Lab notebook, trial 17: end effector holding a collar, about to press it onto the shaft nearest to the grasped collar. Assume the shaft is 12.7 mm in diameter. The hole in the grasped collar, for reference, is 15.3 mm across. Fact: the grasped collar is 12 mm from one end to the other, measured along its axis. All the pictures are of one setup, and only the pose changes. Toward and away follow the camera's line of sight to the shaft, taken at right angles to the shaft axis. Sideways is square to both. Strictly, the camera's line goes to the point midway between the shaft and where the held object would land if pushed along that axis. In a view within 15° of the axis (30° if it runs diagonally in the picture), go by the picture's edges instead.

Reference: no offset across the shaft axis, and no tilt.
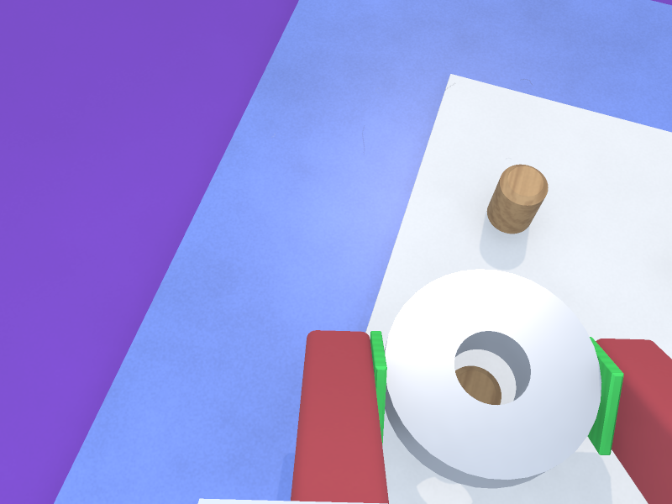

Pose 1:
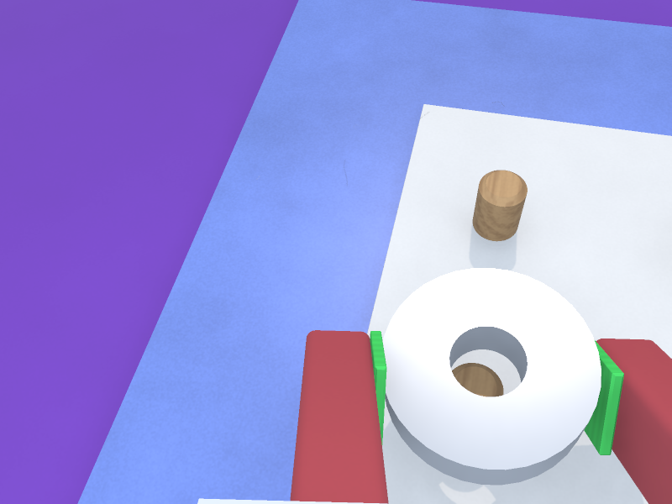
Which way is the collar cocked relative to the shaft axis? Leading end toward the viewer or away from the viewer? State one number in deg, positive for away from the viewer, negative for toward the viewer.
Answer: 3.4

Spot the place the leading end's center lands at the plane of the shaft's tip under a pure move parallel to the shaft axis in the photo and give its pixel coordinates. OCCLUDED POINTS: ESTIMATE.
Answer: (483, 385)

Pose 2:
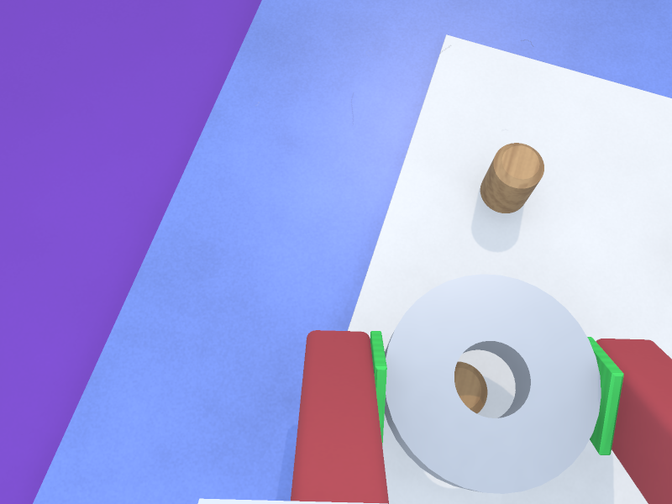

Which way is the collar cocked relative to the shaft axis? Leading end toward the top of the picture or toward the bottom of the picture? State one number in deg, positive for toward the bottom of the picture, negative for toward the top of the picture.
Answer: -3.1

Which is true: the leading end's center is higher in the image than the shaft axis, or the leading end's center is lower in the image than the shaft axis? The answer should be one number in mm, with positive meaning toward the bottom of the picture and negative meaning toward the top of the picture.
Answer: 0

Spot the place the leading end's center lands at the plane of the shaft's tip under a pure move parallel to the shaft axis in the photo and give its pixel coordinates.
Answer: (478, 386)

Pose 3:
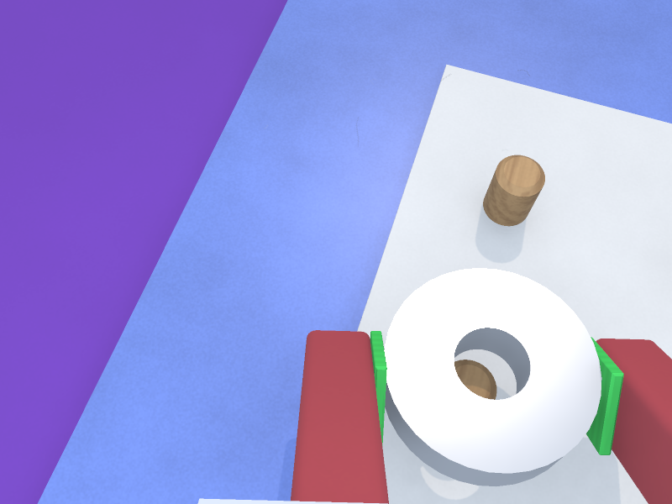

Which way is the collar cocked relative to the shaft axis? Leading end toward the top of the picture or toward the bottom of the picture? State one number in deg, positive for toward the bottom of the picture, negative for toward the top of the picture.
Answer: 3.6

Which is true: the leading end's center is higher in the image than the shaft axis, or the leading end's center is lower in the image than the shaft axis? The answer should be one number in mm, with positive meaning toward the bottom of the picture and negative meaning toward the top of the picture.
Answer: 0

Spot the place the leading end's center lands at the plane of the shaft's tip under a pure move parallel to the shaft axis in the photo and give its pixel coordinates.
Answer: (478, 385)

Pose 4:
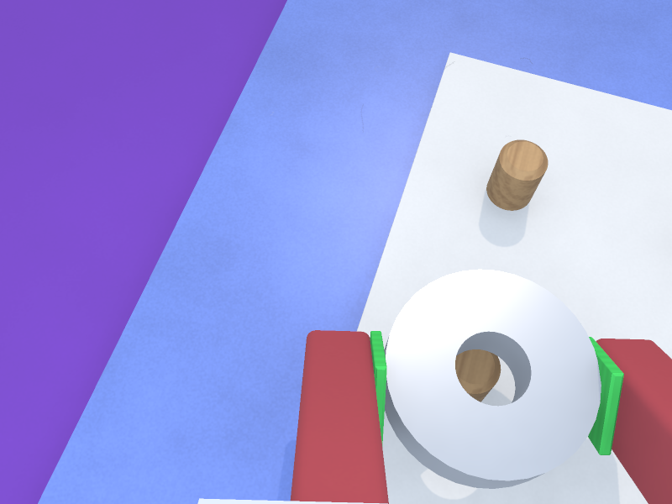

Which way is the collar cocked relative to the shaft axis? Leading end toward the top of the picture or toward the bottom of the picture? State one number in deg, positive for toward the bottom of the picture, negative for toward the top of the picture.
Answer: -0.5

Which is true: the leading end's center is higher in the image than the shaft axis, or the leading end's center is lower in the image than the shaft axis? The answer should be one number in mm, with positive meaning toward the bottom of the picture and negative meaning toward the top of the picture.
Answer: 5

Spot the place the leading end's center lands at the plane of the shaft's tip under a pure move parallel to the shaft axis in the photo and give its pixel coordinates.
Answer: (477, 386)

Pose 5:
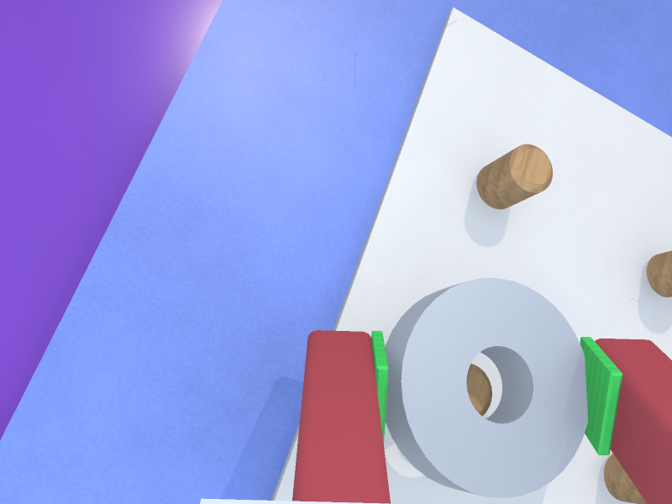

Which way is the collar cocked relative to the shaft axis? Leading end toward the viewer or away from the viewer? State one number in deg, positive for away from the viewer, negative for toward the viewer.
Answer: 1.3

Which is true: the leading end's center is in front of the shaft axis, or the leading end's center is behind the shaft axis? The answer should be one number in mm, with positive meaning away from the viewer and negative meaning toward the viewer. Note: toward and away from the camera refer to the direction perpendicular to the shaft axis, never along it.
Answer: -1

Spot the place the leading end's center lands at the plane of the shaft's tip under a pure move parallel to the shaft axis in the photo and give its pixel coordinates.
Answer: (466, 386)

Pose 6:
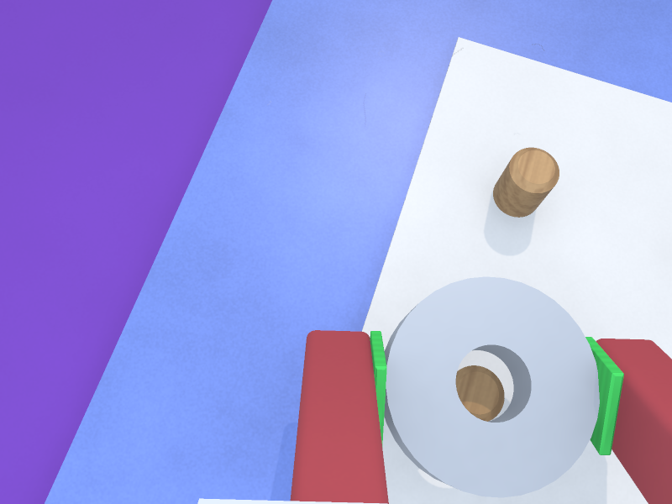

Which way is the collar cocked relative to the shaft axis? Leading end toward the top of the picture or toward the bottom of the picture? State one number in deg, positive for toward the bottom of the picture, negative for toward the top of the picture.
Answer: -6.2

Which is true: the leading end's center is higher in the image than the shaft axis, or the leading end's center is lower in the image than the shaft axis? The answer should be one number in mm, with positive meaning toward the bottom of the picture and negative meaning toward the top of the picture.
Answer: -1

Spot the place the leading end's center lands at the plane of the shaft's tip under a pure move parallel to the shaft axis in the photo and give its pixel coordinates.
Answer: (475, 387)

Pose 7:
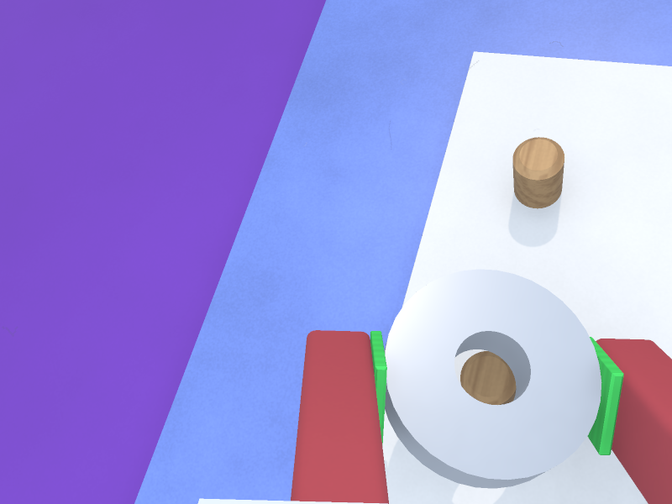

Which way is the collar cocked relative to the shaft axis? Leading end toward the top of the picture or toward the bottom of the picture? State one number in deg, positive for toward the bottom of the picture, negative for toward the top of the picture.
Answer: 1.8

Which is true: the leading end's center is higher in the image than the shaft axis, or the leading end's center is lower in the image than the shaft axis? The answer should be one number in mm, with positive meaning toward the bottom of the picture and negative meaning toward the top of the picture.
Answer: 3

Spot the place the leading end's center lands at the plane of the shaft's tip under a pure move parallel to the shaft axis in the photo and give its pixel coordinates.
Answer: (482, 389)
